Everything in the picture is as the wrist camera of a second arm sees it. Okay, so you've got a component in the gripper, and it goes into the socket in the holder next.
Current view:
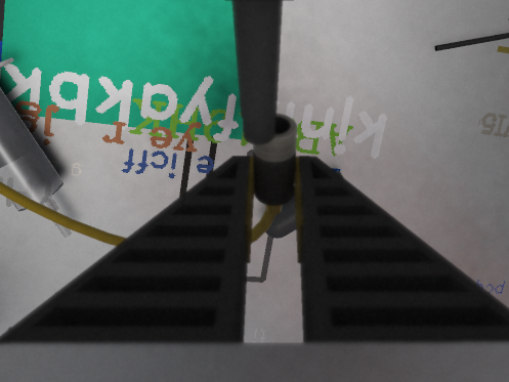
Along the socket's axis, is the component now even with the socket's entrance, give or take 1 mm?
yes
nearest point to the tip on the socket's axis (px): (274, 124)
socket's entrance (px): (274, 125)
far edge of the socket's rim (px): (274, 116)
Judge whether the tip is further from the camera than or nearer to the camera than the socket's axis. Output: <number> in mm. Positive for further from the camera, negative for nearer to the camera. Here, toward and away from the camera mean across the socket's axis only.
-4.4
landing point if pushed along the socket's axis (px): (259, 135)
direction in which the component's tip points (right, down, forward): [-0.02, 0.84, 0.55]
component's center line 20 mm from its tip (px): (258, 63)
